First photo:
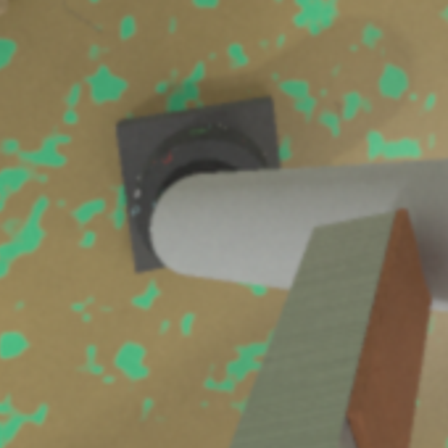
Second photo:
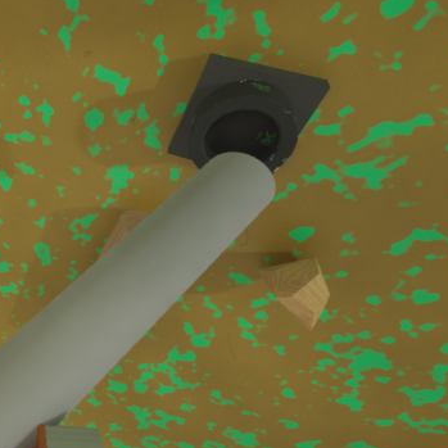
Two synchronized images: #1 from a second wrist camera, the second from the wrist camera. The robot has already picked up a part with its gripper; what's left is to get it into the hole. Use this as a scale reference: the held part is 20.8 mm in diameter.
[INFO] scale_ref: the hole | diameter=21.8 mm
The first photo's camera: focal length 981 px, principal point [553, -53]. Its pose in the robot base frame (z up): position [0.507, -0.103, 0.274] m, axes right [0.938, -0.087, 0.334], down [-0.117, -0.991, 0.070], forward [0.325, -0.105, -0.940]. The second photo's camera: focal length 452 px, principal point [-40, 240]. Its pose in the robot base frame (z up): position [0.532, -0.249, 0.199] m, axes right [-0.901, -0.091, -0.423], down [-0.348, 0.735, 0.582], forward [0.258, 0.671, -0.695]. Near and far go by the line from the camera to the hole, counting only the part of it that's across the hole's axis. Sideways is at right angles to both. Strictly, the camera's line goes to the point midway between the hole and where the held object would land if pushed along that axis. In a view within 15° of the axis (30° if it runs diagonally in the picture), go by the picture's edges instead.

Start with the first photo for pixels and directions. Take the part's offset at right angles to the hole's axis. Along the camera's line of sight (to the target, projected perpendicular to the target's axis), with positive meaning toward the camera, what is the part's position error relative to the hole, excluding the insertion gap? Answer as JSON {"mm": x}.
{"mm": 3.1}
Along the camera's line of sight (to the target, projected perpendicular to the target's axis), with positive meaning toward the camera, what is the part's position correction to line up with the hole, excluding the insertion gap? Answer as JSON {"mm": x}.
{"mm": -3.1}
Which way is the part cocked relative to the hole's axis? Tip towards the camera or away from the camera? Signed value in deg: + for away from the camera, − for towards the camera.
16
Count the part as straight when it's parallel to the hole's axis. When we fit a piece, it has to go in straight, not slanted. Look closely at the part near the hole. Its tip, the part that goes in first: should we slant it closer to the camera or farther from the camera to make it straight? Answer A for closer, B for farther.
A
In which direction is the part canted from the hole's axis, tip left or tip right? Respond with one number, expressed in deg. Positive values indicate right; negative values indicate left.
-21
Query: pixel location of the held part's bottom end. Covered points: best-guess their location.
[200, 224]
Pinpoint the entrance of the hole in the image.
[205, 205]
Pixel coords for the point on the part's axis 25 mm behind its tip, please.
[249, 225]
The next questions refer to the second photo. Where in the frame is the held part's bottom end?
[237, 182]
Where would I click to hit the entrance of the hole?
[240, 141]
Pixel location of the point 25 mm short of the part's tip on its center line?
[192, 226]
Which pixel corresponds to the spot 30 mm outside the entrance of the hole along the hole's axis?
[241, 186]
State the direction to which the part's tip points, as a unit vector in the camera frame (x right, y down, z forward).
[0.75, -0.54, 0.38]
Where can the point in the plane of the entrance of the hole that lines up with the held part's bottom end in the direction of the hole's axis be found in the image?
[237, 150]
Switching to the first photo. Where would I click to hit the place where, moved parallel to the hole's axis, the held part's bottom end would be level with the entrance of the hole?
[201, 192]
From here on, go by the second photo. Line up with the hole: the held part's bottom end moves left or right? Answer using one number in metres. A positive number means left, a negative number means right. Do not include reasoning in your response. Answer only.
-0.0009
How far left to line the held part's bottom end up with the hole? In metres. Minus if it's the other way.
-0.0009
